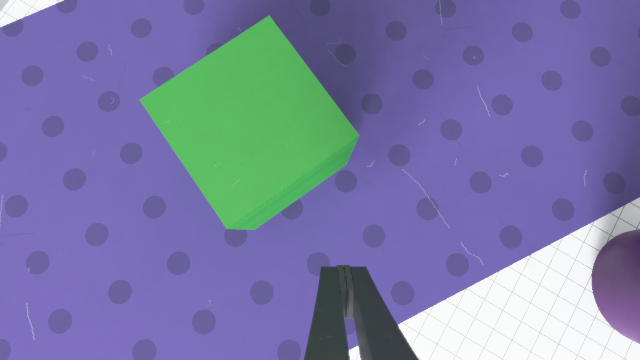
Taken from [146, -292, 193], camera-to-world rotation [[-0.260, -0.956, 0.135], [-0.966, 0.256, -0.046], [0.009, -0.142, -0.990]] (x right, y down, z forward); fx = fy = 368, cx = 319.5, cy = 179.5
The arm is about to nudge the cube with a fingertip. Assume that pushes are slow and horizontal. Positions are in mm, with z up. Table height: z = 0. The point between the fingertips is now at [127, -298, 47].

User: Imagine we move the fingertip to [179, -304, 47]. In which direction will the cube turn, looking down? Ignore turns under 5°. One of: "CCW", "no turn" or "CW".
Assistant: CCW
